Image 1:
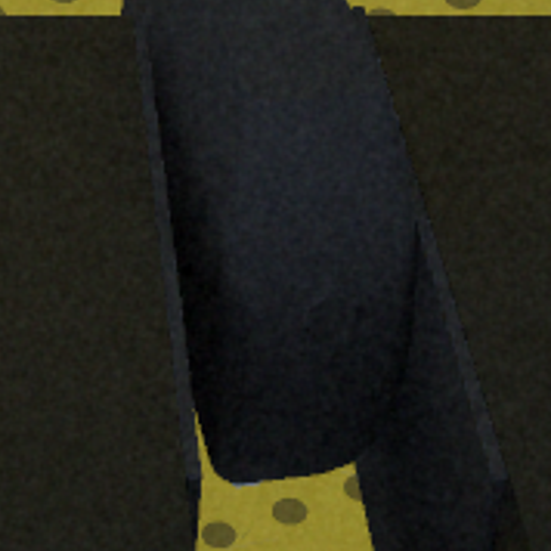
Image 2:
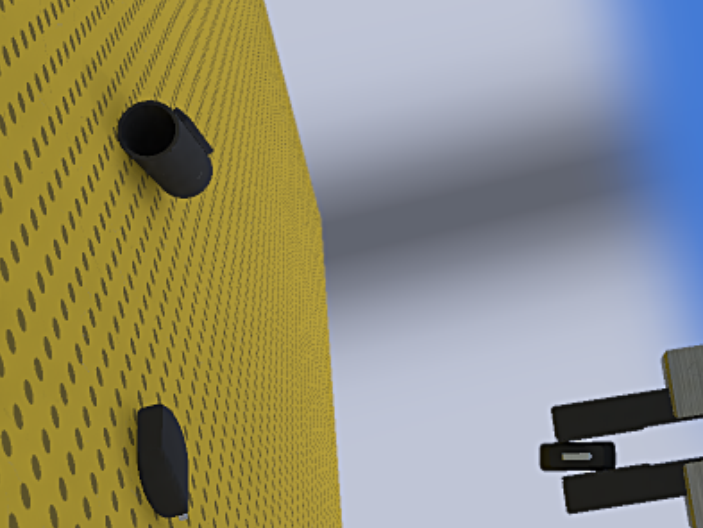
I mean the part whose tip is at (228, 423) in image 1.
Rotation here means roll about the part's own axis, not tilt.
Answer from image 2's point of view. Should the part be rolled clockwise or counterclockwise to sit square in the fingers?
Counterclockwise
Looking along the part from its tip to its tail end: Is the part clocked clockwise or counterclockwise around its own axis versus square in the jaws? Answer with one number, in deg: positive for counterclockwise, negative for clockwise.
-8
